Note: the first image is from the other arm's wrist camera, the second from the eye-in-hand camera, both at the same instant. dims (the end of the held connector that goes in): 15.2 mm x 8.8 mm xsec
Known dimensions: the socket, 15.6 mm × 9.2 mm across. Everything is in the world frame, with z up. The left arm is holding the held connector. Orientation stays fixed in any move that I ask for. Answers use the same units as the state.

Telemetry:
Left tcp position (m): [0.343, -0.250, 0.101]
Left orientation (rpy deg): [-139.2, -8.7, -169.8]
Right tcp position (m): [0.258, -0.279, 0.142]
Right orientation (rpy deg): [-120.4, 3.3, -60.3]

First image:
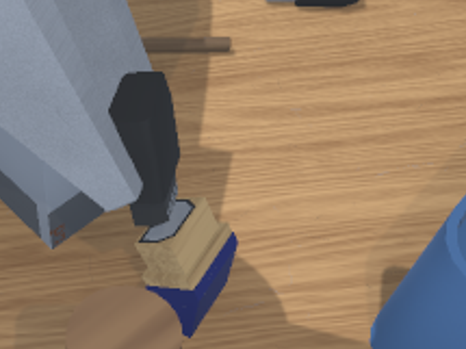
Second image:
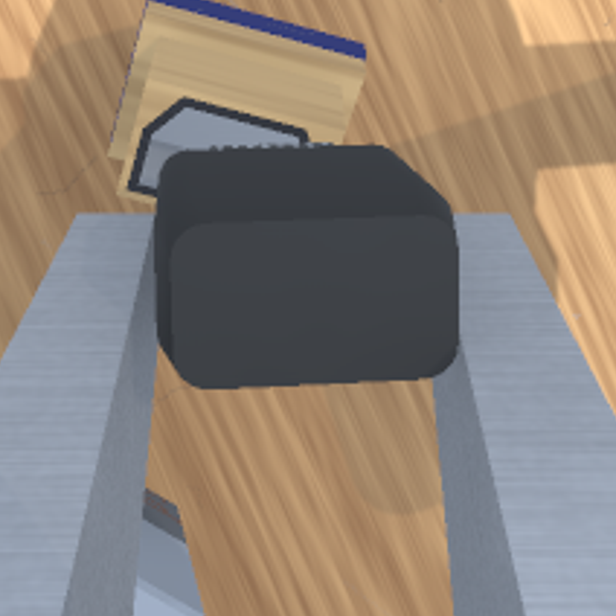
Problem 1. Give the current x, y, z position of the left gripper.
[0.343, -0.250, 0.101]
